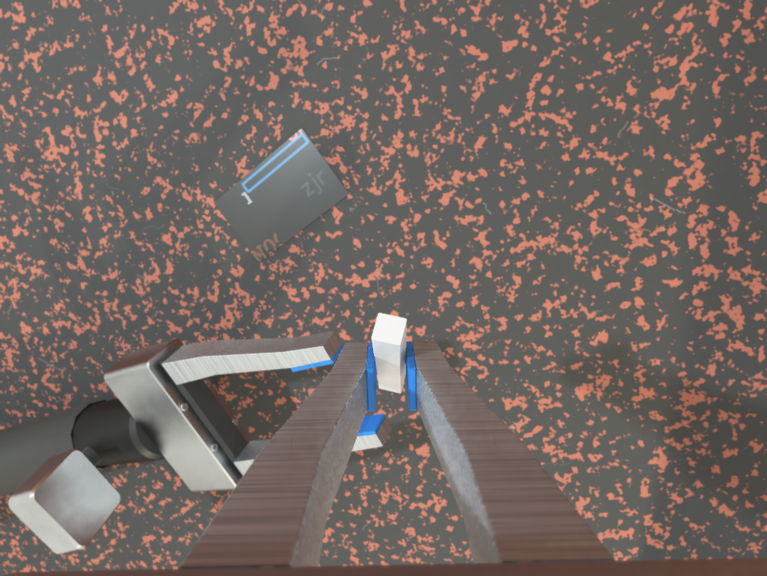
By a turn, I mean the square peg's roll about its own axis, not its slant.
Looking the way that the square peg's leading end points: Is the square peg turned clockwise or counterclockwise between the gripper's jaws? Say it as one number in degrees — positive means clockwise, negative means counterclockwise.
15.0

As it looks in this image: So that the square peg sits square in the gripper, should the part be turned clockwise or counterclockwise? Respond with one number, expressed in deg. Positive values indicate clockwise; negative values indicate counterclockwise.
-15.0

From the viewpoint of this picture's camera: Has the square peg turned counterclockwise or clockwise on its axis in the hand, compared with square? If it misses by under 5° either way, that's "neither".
Clockwise
